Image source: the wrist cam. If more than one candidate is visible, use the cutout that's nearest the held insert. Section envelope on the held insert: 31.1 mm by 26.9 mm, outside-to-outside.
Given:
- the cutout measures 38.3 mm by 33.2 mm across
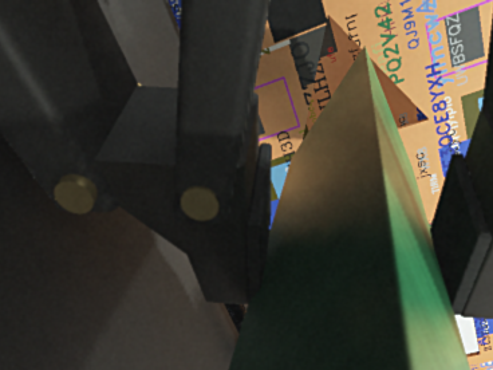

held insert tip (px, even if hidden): [355, 125]
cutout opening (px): [351, 102]
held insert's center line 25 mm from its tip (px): [356, 156]
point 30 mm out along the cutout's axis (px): [356, 130]
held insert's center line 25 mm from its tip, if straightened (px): [361, 155]
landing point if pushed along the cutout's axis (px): [352, 109]

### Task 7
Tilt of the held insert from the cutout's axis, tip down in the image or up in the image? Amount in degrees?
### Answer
1° up

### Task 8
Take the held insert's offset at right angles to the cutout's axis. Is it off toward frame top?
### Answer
No

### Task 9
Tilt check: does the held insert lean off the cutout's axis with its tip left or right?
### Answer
right

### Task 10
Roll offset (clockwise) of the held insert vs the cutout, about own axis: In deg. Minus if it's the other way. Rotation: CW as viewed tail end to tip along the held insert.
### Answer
22

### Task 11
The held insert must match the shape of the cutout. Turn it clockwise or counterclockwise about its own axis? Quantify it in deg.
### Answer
22° counterclockwise
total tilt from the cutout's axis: 3°
